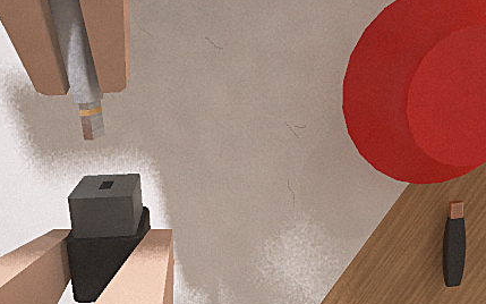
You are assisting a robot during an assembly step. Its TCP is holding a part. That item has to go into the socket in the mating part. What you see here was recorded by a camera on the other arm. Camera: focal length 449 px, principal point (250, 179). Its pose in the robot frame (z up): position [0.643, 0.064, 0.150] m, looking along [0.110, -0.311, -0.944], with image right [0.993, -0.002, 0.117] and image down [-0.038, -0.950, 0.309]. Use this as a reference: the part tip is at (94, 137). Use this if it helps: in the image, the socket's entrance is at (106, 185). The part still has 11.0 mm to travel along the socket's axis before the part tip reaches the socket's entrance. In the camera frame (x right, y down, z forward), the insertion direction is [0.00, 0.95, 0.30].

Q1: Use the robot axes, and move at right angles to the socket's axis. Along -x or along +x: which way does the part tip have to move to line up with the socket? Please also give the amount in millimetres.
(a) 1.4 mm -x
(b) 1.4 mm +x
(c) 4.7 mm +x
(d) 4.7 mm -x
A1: b

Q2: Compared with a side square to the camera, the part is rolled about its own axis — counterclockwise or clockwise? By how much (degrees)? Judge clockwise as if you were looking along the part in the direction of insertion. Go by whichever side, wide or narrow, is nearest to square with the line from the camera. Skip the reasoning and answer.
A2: Clockwise, 29°

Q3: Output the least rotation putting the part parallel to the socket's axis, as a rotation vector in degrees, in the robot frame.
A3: [0, 0, -2]

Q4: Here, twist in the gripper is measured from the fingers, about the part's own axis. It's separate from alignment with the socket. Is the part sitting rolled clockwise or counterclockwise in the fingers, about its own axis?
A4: Clockwise

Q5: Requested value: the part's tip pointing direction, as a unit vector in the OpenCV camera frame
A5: [0.04, 0.95, 0.31]

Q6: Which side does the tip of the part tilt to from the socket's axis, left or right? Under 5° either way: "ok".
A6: ok

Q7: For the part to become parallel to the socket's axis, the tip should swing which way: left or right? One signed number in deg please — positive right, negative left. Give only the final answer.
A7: -2

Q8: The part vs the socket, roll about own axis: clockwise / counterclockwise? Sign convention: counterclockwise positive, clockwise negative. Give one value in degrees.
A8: -16

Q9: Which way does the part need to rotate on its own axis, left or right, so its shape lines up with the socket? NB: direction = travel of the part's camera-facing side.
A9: Right

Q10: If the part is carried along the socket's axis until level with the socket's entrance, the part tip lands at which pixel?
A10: (100, 185)

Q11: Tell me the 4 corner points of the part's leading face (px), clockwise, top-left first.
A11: (84, 140), (96, 134), (105, 134), (93, 140)

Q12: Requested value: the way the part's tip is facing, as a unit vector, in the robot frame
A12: [0.03, -1.00, 0.00]

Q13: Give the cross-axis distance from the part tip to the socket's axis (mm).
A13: 1.4 mm
